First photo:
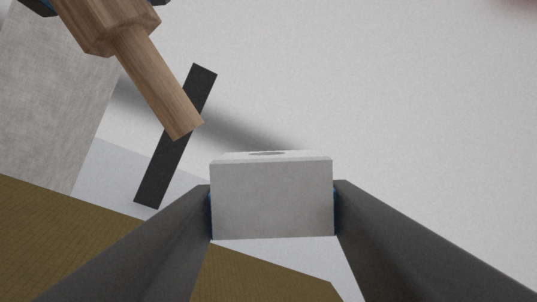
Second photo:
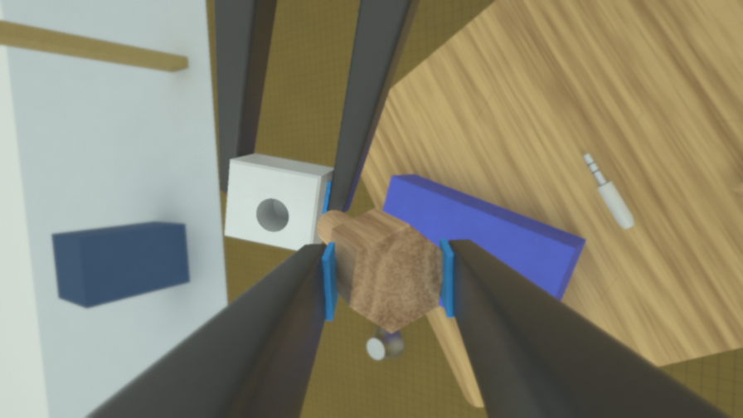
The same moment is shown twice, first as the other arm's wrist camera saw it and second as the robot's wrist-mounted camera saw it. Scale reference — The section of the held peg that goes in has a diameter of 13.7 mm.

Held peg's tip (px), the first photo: (189, 132)
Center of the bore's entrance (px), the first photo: (266, 153)
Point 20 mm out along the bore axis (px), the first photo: (265, 102)
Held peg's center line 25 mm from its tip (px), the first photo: (150, 74)
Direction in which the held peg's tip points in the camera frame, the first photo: [0.52, 0.84, 0.17]
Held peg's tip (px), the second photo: (333, 226)
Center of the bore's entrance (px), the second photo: (272, 215)
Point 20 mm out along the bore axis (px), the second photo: (252, 227)
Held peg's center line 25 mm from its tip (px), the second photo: (353, 242)
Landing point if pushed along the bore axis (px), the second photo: (339, 220)
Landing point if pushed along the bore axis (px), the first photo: (190, 157)
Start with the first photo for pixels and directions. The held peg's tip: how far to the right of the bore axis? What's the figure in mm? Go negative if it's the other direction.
-30
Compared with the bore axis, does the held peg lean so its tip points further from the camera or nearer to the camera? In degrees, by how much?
Further, 3°
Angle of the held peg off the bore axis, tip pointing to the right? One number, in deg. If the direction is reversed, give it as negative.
+30
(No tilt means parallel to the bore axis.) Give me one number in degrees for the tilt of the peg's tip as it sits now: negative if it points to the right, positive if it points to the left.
-30°
